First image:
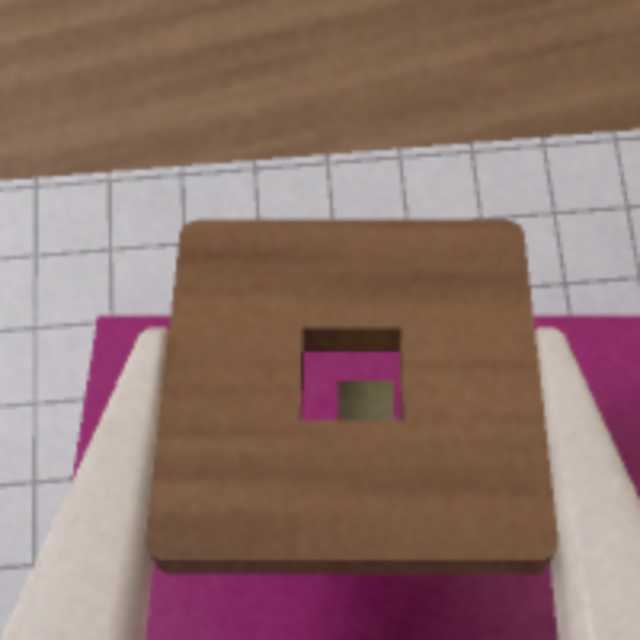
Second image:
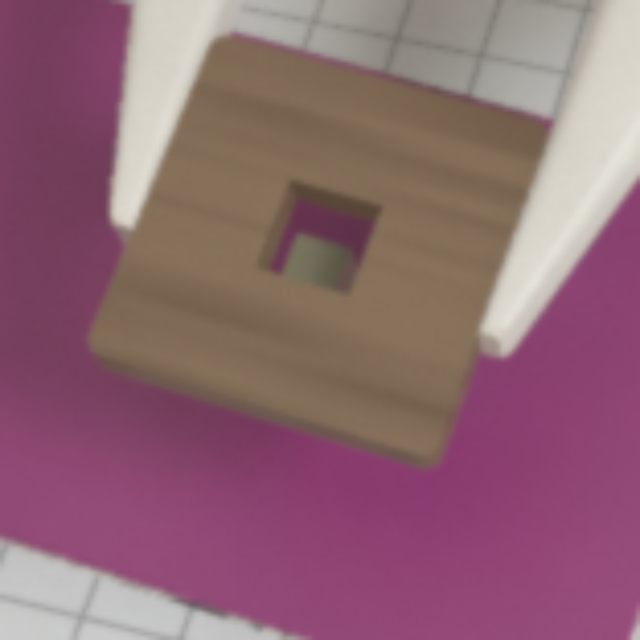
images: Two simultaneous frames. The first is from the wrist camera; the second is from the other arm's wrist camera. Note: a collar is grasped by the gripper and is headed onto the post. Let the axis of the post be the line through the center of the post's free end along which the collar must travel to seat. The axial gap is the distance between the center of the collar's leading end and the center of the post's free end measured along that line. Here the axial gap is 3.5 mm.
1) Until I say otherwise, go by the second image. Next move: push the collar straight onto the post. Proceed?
Yes. It's lined up and straight, so slide it straight on.
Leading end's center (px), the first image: (352, 395)
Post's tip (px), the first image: (366, 406)
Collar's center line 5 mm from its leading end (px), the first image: (352, 373)
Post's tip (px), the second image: (314, 266)
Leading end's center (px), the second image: (325, 255)
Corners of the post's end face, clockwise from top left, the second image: (297, 233), (351, 249), (331, 300), (278, 284)
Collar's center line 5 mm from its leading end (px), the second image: (319, 237)
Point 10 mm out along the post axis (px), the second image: (302, 230)
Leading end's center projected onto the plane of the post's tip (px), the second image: (329, 267)
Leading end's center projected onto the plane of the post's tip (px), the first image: (352, 409)
